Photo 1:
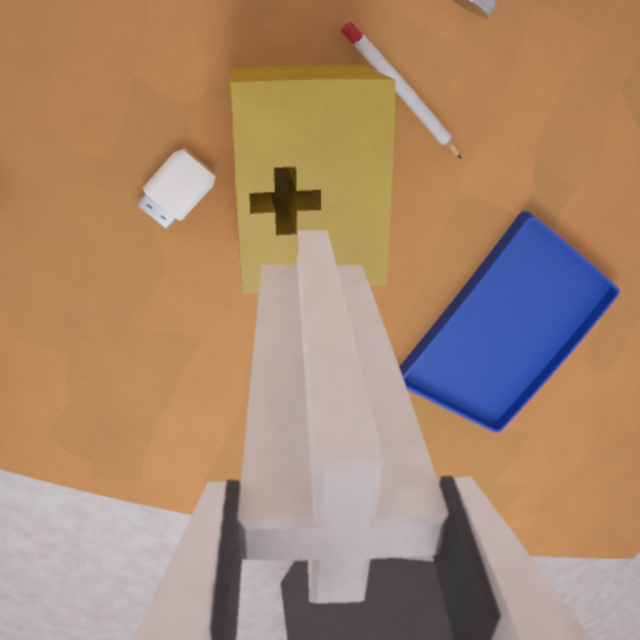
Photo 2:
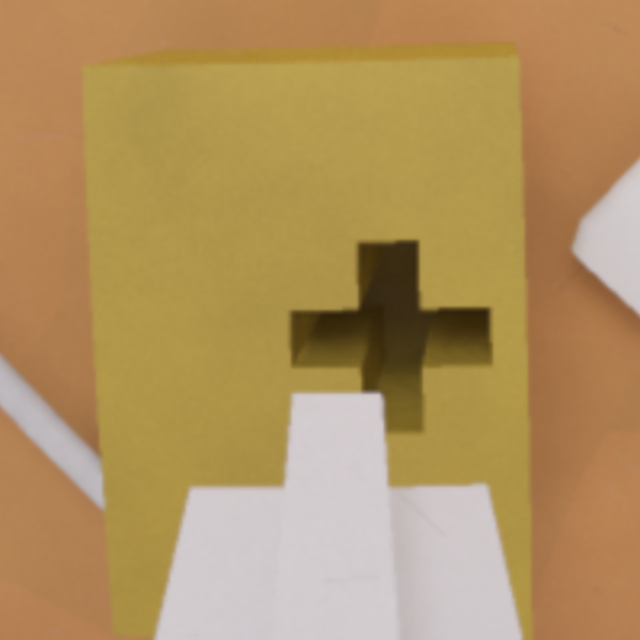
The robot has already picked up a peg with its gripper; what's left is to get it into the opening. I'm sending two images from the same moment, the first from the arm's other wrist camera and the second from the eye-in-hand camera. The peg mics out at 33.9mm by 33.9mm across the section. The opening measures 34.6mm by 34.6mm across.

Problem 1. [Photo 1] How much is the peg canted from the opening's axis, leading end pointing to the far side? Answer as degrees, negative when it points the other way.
7
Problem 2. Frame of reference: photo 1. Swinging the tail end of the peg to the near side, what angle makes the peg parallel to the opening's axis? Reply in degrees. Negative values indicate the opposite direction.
-7
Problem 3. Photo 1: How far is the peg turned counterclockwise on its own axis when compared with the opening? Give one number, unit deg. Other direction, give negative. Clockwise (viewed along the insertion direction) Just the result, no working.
-2
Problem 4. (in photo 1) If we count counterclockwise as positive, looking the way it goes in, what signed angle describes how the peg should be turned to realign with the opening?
2°
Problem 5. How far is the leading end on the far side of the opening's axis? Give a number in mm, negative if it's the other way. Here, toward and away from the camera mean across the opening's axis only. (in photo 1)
-1.9
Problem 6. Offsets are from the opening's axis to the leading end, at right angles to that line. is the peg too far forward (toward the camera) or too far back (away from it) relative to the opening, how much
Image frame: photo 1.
too far forward, 1.9 mm
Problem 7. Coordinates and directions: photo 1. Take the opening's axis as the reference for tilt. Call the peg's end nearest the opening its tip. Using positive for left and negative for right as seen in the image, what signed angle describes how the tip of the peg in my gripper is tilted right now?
-4°
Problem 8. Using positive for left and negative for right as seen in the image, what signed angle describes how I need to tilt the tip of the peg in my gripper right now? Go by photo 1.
4°
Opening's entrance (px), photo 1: (285, 201)
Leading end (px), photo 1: (311, 277)
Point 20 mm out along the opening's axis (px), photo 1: (290, 215)
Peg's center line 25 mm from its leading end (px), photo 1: (315, 306)
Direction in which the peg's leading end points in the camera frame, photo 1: [0.00, -0.40, 0.92]
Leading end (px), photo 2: (339, 521)
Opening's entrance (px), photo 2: (390, 338)
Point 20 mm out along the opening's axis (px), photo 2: (381, 367)
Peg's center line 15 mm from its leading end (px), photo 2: (339, 579)
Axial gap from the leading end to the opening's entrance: 87.1 mm
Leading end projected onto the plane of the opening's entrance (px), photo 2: (390, 349)
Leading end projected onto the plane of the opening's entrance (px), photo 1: (285, 197)
